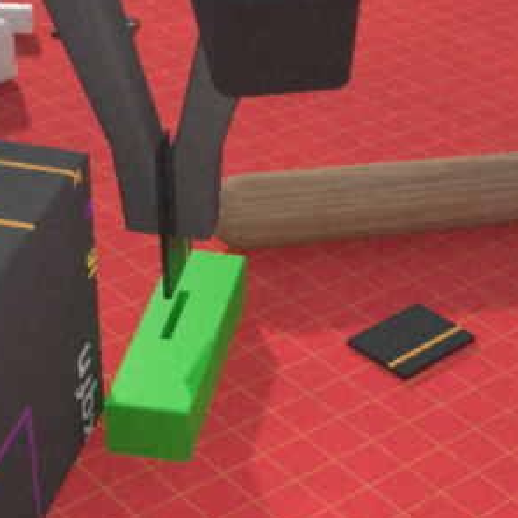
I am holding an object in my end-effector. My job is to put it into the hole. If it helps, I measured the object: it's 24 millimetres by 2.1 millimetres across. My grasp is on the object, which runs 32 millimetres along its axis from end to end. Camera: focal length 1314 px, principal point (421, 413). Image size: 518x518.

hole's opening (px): (175, 313)
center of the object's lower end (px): (178, 273)
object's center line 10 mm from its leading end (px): (176, 243)
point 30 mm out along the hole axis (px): (173, 218)
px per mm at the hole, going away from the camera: 2.0
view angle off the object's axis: 53 degrees
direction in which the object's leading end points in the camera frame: [-0.07, 0.73, 0.68]
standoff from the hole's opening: 11.4 mm
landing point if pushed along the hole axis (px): (179, 308)
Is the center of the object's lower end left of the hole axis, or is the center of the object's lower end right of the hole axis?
right
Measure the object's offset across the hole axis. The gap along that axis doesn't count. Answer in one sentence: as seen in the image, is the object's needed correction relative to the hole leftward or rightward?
Its needed correction is leftward.
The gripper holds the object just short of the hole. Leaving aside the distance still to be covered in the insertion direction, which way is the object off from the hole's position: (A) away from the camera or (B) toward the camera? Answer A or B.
A
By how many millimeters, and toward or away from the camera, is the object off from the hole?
2.8 mm away from the camera.
